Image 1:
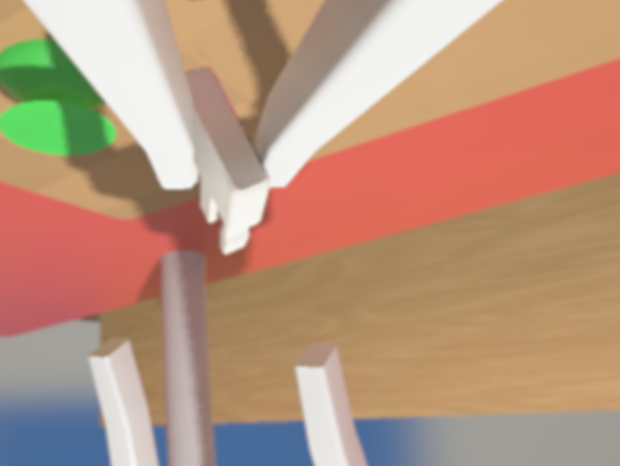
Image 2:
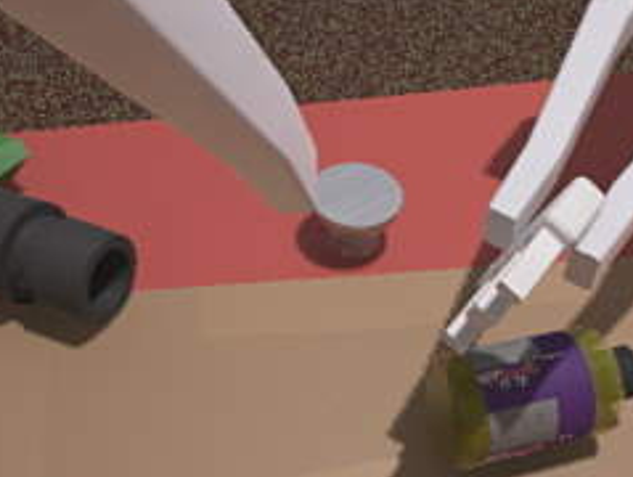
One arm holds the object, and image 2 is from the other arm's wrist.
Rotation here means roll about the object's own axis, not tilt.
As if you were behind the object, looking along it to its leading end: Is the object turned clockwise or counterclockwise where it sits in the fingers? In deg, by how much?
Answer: 23° counterclockwise
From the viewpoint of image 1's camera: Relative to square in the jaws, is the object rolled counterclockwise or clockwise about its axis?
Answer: counterclockwise
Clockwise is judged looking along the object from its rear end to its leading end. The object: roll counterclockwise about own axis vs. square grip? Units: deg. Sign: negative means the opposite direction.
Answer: 23
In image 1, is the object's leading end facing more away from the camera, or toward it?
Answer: away
